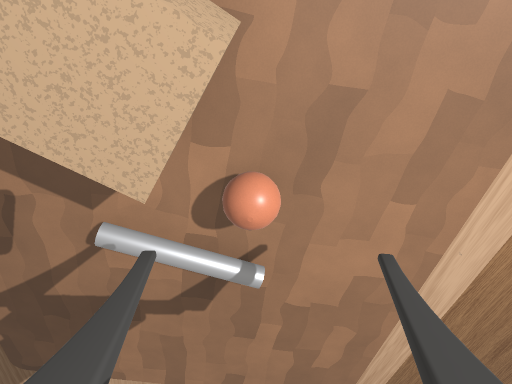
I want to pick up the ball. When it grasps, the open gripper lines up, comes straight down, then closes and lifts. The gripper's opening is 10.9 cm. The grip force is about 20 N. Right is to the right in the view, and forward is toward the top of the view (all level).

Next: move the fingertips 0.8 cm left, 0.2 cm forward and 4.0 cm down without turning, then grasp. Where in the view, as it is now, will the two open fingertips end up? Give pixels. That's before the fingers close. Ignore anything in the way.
(161, 202) and (345, 203)

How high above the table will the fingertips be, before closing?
2.0 cm

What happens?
It's held firmly, and lifts cleanly.
